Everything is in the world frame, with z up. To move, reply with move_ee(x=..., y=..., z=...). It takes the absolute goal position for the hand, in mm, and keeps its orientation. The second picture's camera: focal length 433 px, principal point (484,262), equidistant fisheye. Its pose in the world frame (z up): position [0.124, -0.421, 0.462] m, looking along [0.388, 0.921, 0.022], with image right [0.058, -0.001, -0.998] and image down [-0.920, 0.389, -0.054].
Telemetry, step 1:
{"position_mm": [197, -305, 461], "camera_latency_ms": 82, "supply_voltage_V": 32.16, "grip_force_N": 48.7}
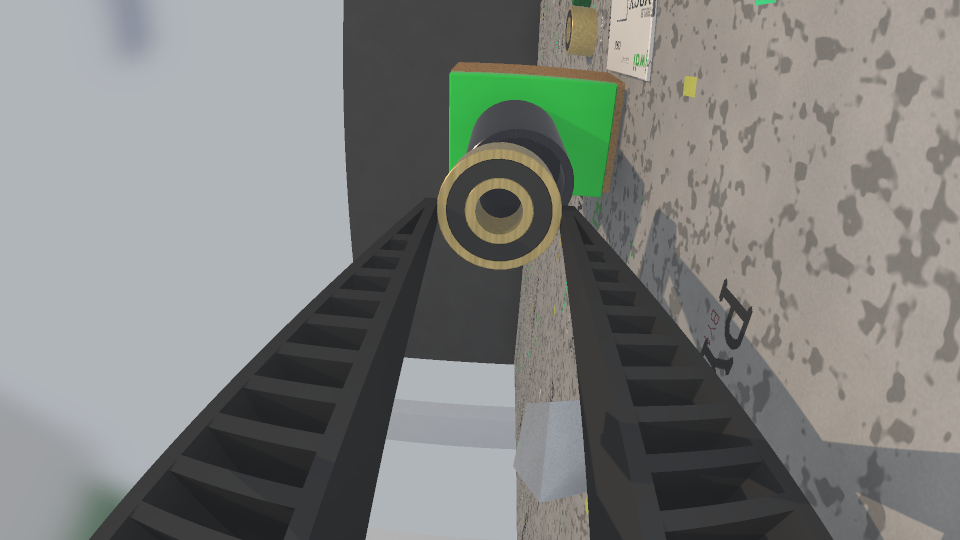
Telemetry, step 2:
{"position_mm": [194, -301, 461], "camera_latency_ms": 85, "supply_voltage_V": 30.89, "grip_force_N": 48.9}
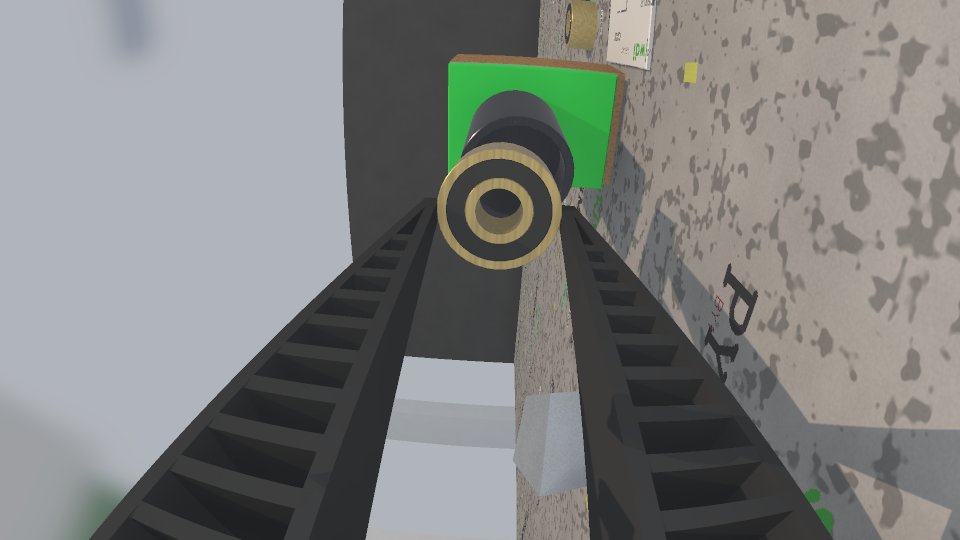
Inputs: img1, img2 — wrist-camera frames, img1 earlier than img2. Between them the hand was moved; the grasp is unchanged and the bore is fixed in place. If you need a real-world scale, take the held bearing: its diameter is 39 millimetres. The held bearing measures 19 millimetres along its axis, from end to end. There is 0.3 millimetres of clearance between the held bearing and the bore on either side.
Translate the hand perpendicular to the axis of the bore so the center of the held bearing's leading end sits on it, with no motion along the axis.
move_ee(x=193, y=-300, z=455)
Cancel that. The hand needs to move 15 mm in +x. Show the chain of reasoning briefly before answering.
Now at [194, -301, 461]
Move by [15, 0, 0]
x: 194 + 15 = 209
y: -301 + 0 = -301
z: 461 + 0 = 461
=> move_ee(x=209, y=-301, z=461)
